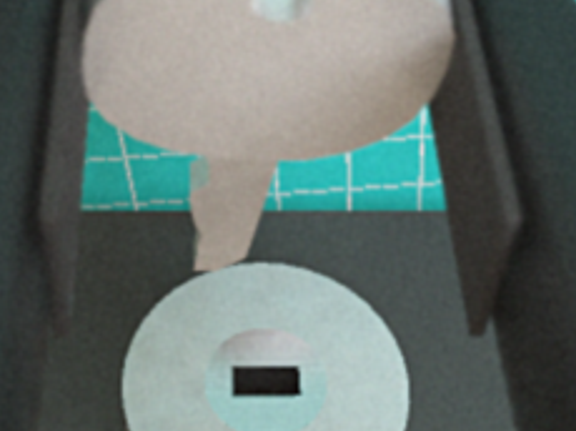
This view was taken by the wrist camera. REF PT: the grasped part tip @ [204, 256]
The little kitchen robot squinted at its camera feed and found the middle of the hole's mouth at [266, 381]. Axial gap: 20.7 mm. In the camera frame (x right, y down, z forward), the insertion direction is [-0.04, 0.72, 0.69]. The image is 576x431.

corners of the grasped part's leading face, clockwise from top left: [194, 241], [215, 243], [215, 271], [194, 270]
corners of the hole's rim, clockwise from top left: [231, 366], [299, 366], [301, 396], [231, 397]
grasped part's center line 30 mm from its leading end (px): [259, 62]
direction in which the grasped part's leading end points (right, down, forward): [-0.15, 0.58, 0.80]
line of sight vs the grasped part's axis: 27°
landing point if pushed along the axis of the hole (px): [201, 380]
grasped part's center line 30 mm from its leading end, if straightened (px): [211, 3]
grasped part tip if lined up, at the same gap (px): [277, 257]
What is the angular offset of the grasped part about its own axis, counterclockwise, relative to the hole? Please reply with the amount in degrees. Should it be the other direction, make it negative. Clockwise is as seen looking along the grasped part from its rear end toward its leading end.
0
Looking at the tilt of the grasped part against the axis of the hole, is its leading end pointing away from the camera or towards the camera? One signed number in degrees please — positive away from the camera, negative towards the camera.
10
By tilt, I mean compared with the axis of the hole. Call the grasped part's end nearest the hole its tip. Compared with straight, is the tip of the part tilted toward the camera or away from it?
The tip is tilted 10° away from the camera.
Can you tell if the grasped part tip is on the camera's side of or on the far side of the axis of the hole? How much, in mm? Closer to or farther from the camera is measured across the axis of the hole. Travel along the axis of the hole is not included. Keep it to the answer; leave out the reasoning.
camera's side, 0.3 mm
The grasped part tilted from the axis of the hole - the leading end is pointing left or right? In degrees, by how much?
left, 7°
